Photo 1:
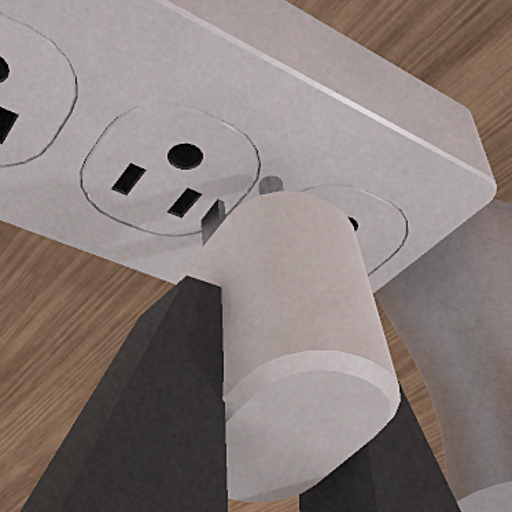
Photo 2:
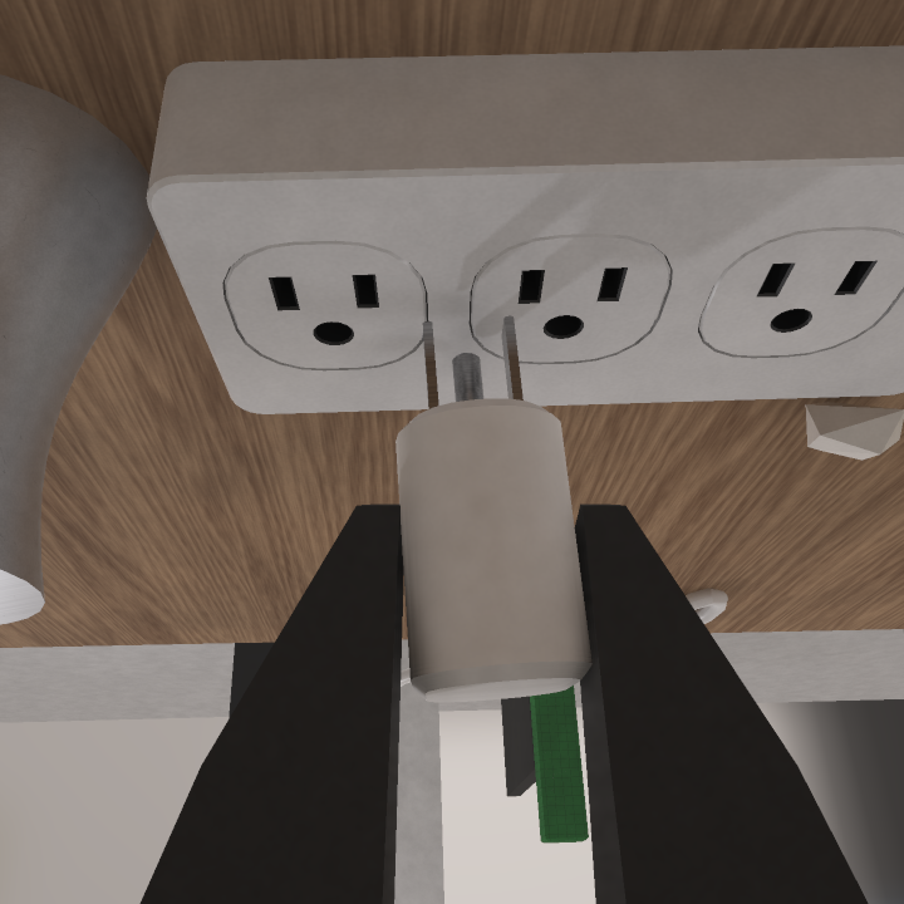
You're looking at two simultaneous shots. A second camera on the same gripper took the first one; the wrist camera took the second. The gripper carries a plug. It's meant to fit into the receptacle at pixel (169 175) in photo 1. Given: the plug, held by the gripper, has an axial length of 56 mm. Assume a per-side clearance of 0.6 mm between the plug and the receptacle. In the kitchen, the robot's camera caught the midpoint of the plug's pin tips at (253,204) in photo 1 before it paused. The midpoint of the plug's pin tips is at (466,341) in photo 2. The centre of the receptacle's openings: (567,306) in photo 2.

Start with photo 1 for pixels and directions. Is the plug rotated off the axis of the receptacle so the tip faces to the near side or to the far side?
Far side

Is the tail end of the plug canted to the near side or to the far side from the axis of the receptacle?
Near side

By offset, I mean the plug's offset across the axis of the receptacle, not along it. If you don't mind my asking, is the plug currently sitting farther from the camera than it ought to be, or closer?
farther

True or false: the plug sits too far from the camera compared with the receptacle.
True

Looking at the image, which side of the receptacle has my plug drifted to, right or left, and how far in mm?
Right, 16 mm

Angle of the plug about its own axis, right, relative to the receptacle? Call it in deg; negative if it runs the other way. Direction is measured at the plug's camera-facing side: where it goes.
0

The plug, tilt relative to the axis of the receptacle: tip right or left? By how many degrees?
2° left

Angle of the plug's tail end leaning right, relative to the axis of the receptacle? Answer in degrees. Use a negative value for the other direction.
+2
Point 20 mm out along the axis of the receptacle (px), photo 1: (167,253)
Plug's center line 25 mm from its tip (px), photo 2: (480,486)
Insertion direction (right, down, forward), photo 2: [-0.04, -0.89, 0.46]
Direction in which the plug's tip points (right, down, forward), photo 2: [-0.08, -0.94, 0.34]
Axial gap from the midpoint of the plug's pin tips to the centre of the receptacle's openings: 3 mm
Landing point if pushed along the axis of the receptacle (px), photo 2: (465,325)
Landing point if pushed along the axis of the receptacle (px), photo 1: (252,192)

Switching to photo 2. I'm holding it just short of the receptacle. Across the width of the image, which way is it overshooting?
To the left.

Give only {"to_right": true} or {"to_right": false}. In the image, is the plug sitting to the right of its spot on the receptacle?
{"to_right": false}

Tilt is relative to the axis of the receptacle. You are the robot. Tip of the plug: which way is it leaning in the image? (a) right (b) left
b

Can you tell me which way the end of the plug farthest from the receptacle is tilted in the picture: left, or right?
Right
